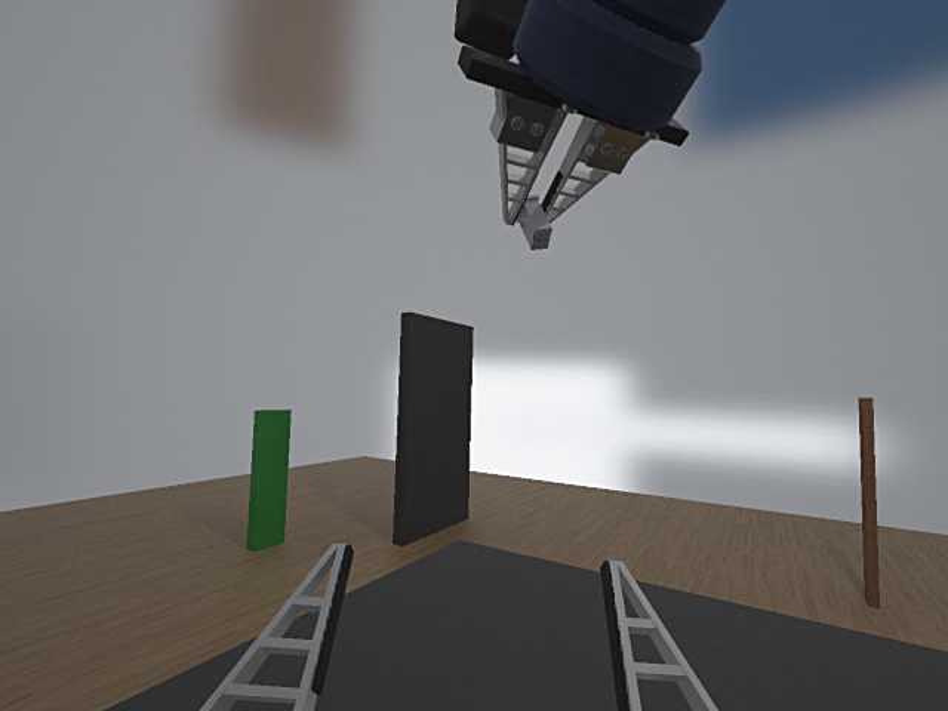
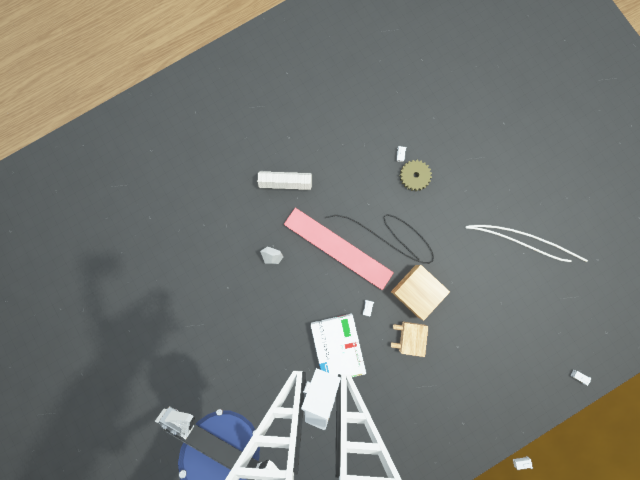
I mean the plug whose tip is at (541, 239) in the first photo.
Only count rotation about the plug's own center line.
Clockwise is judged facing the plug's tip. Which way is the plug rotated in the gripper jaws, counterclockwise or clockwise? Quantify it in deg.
counterclockwise, 17°
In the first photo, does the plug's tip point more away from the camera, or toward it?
toward
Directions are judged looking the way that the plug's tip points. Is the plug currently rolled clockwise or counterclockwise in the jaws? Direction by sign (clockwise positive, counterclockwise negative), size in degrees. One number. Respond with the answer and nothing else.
+17
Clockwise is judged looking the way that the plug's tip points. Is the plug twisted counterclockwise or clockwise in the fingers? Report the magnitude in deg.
clockwise, 17°
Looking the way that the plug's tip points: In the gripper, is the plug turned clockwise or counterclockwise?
clockwise
